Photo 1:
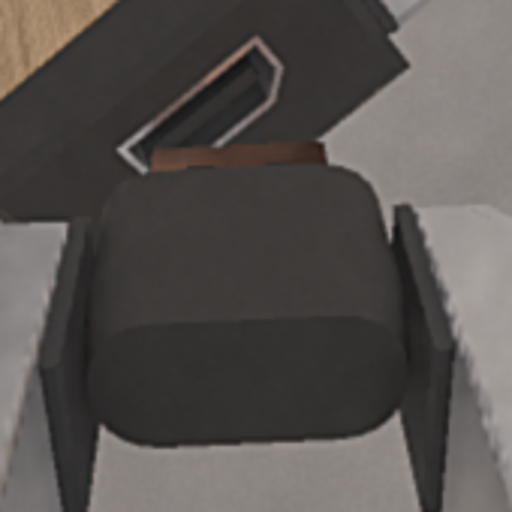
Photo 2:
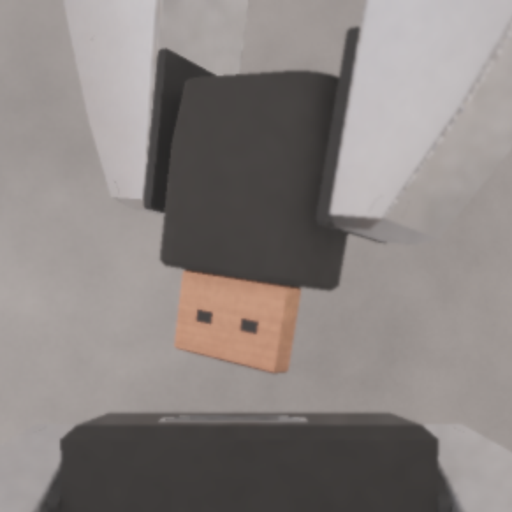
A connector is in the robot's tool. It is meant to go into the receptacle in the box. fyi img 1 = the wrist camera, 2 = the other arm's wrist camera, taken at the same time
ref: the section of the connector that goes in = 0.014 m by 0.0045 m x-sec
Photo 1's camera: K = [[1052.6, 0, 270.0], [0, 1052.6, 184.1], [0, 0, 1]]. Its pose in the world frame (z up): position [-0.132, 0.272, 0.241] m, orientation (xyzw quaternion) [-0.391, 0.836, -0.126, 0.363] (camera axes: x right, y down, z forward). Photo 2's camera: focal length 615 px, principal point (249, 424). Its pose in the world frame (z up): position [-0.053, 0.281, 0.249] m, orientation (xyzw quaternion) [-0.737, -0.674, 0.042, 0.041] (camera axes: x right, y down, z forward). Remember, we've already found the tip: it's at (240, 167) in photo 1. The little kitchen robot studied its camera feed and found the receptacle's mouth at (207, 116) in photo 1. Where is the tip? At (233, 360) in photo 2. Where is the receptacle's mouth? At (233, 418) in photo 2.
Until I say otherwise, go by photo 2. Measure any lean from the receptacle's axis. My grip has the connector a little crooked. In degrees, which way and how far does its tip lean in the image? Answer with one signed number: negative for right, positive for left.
8°

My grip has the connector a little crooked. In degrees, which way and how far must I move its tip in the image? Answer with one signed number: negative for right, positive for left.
-8°

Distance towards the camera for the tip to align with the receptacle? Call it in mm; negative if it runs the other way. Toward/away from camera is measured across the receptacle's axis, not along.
+2

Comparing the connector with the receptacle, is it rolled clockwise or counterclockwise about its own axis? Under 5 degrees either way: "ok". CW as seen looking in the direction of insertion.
clockwise

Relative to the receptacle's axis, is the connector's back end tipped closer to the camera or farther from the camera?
closer
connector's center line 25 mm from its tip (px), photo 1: (247, 357)
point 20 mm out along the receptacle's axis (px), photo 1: (261, 240)
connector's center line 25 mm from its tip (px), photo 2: (267, 118)
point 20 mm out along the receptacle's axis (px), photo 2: (233, 229)
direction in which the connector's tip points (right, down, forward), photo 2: [-0.14, 0.96, 0.24]
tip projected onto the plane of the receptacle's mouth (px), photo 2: (233, 416)
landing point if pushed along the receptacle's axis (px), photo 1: (224, 133)
